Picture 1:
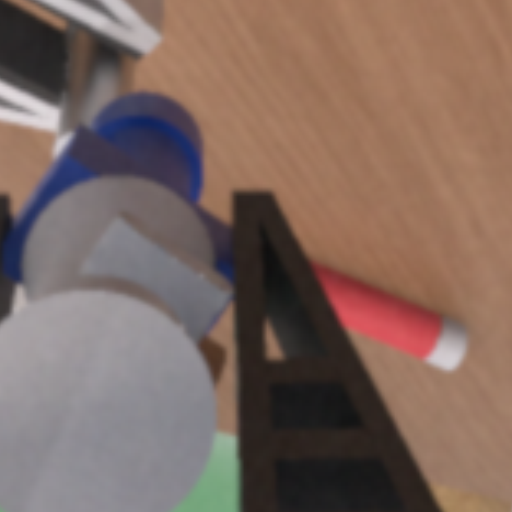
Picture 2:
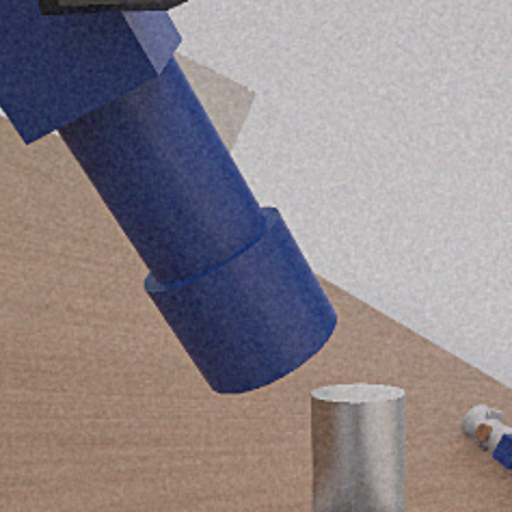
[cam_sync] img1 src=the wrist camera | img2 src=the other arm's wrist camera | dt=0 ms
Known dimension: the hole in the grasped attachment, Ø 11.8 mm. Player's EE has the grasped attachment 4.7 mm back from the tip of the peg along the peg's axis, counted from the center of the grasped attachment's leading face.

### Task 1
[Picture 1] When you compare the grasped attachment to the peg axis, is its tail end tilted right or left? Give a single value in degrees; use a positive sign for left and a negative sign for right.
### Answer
3
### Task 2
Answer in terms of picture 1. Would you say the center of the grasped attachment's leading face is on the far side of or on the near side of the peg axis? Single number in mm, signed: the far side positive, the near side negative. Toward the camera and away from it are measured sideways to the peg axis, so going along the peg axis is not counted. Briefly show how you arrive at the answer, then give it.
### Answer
Picture 1: leading end at (144, 150), peg at (90, 155)
Picture 2: leading end at (274, 350), peg at (358, 392)
Let g be the gap along the axis, d the offset away from picture 1's camera, and s the offset to the right in picture 1
s ≈ 8.2 mm
In picture 1 it looks -1.7 mm out along the axis: 0.74 g + 0.68 d - 0.02 s = -1.7
In picture 2 it looks -10.4 mm across the axis (right is positive): 0.88 d - 0.47 s = -10.4
Solving: g = 4.8 mm, d = -7.4 mm
Final answer: -7.4
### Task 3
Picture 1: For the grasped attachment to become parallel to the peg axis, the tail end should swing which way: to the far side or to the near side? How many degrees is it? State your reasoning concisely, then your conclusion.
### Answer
If it were straight, the grasped attachment would be seen about 47° from end-on
It's seen about 15° from end-on
Its tail end leans 47 - 15 = 32° to the near side, so its leading end points to the far side
Final answer: 32° to the far side
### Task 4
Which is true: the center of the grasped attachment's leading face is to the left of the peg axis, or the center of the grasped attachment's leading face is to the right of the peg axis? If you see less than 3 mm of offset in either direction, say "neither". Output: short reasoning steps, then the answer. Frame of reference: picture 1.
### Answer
Leading end at (144, 150), peg at (90, 155)
Gap along the axis ≈ 4.7 mm
Pushed straight on, it lands at (146, 127)
Its miss has a component of 52.7 px right
Scale that way ≈ 6.44 px/mm
Offset = 52.7 / 6.44 = 8.2 mm
Final answer: right
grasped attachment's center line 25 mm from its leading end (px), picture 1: (133, 201)
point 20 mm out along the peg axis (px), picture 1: (76, 260)
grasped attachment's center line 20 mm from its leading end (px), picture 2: (188, 211)
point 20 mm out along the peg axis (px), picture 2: (356, 225)
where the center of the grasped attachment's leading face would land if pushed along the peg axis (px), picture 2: (274, 387)
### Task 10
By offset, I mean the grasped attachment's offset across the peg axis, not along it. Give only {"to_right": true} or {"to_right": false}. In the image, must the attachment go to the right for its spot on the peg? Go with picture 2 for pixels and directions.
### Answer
{"to_right": true}
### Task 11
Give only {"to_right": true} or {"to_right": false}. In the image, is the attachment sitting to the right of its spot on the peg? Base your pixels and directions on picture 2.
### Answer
{"to_right": false}
